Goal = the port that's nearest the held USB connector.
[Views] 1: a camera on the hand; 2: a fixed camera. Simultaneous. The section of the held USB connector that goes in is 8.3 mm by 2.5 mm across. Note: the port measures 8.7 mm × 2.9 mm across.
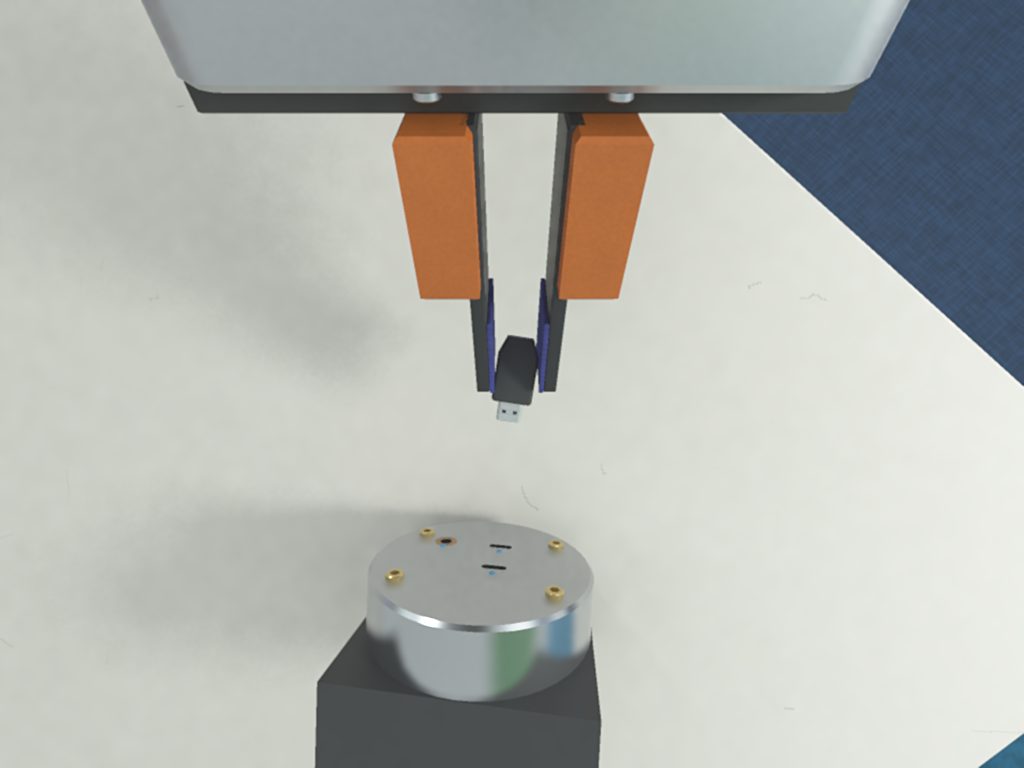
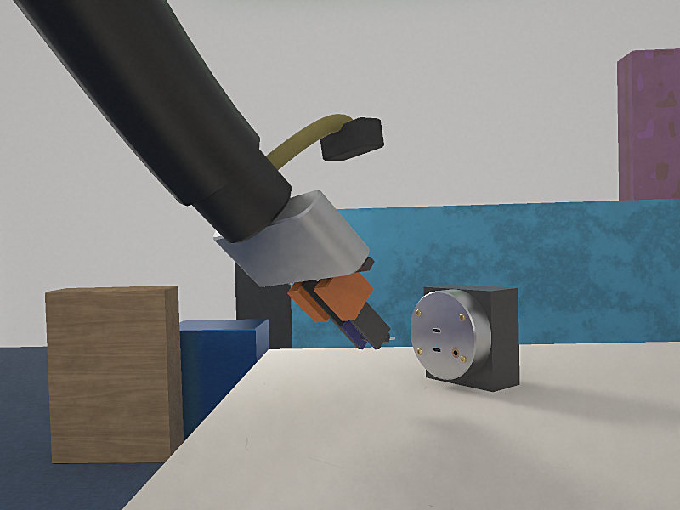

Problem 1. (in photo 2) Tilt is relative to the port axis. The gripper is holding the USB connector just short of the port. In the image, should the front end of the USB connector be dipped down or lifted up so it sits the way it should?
up
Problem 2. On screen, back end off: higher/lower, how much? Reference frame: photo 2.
Higher, 10.4°
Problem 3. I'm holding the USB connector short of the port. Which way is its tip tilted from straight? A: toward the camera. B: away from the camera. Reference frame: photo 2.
A
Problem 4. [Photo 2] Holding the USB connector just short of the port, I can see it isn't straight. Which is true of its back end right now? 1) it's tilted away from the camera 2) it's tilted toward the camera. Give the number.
1
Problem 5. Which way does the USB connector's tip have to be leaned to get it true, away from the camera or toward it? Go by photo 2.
Away
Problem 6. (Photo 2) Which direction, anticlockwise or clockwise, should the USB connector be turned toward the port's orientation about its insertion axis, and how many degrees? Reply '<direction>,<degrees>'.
clockwise,7.3
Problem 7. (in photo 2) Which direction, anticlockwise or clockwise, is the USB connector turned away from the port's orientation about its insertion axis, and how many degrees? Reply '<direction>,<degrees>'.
anticlockwise,7.3
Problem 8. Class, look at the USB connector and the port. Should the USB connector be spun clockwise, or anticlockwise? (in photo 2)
clockwise
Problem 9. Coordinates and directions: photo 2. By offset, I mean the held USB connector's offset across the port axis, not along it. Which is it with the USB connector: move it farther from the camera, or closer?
Move it closer to the camera, 2.4 mm.
